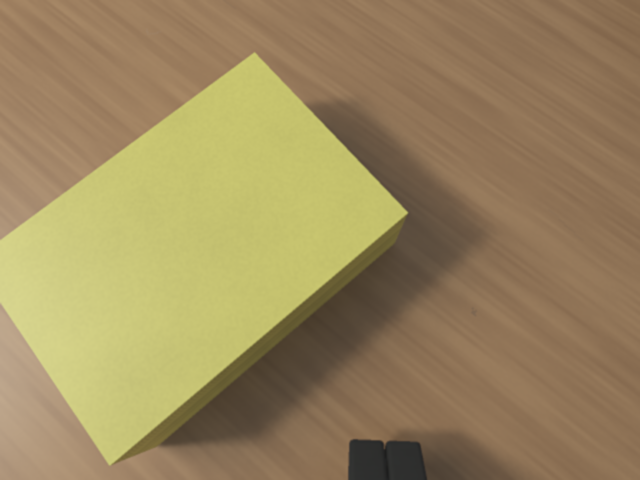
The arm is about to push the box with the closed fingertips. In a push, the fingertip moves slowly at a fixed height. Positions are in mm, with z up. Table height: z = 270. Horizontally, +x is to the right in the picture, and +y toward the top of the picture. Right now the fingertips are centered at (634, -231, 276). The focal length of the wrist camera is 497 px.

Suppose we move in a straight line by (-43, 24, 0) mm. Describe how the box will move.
It slides, and turns clockwise by about 25° (seen from above).
